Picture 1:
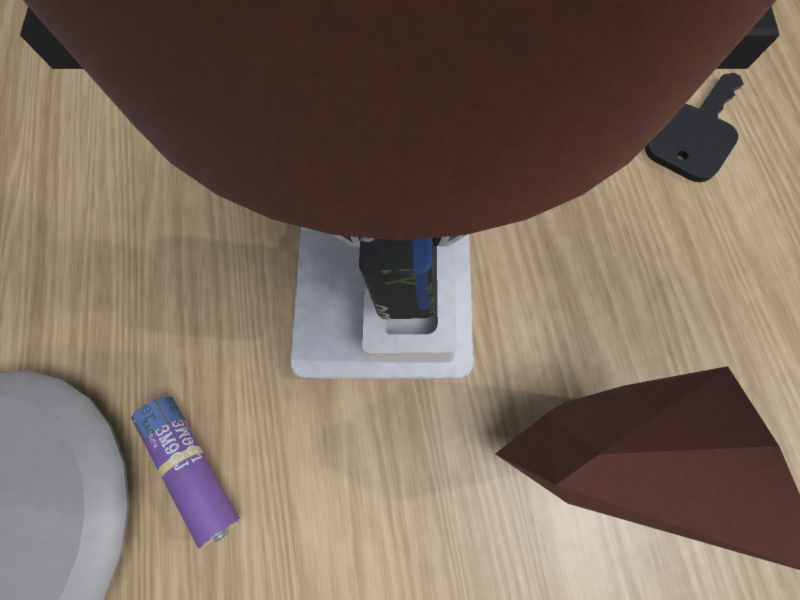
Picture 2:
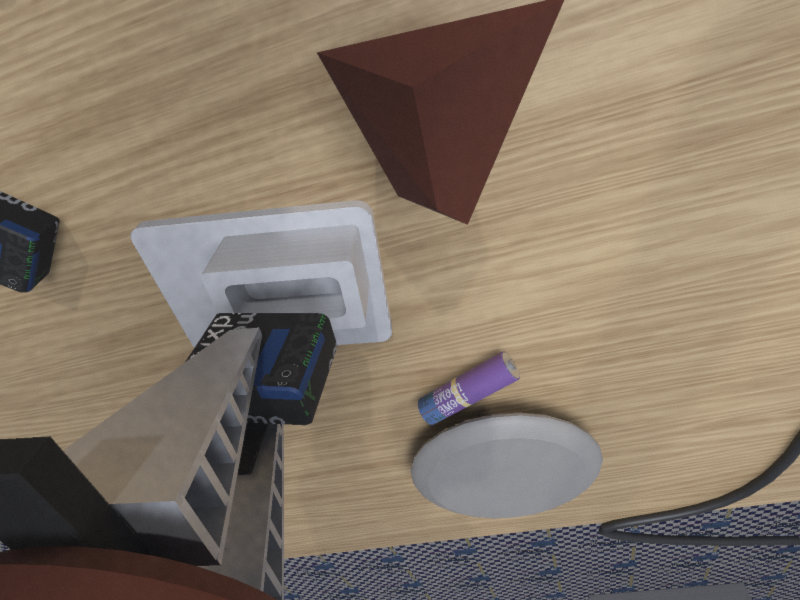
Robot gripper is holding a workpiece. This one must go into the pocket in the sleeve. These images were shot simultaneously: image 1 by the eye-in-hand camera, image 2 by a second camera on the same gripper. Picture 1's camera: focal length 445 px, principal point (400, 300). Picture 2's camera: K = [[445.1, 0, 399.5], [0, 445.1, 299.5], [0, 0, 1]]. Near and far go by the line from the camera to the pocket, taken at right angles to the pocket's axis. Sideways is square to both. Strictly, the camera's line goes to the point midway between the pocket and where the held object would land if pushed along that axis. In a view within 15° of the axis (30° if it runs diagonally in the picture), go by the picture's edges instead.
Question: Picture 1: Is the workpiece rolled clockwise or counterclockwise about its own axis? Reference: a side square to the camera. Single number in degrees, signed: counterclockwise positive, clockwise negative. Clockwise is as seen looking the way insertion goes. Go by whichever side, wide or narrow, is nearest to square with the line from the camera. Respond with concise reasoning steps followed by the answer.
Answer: Across its leading end, its midline runs from (381, 260) to (431, 258)
Square to the camera, that would run from (381, 263) to (431, 255)
So it's rolled about 9° clockwise
So: -9
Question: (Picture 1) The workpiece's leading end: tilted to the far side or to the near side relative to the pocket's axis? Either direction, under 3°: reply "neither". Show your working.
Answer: Leading end at (406, 259)
10 mm back along its center line: (403, 241)
If it were straight, that would be at (403, 246)
The difference has a component of 4.4 px to the far side
At about 3.48 px/mm, that's 4.4 / 3.48 = 1.3 mm
Its rear end leans asin(1.3 / 10) = 7° that way, so its leading end points to the near side
So: near side
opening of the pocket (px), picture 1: (409, 274)
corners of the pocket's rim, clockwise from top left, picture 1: (383, 220), (436, 218), (437, 334), (380, 334)
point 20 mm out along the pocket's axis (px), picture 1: (404, 251)
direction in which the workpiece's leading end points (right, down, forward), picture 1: [0.09, 0.39, 0.92]
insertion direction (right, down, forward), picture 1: [0.09, 0.27, 0.96]
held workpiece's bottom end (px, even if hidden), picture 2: (277, 330)
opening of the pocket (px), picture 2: (286, 301)
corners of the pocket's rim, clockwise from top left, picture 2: (221, 286), (337, 276), (347, 316), (239, 325)
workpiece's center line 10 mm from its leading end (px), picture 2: (265, 354)
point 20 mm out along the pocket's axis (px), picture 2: (272, 344)
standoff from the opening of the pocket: 13.9 mm
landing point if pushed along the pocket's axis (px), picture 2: (286, 301)
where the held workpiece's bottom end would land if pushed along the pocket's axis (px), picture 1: (409, 275)
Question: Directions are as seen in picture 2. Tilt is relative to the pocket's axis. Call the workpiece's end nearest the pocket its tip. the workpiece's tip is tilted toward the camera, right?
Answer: yes
